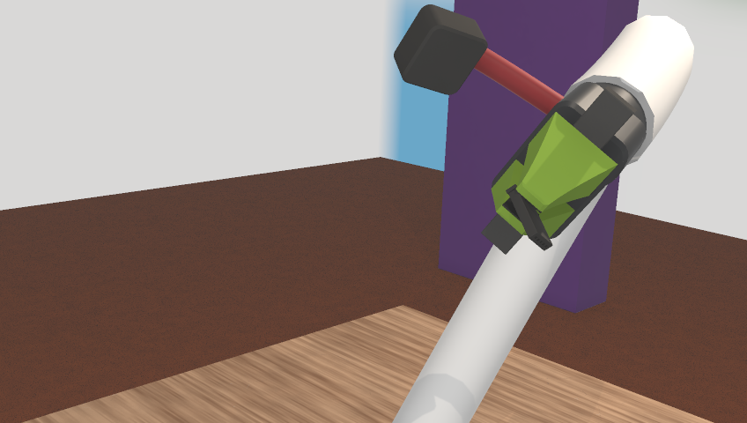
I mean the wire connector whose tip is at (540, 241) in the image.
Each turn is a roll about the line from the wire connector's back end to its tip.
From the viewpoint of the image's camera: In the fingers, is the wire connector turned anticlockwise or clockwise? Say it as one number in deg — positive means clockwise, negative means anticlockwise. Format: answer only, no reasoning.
+22
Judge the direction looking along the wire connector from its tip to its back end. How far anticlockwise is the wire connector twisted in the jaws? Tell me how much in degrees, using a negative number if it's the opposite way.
-22
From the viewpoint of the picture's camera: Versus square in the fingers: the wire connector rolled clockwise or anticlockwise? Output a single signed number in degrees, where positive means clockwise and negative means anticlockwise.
+22
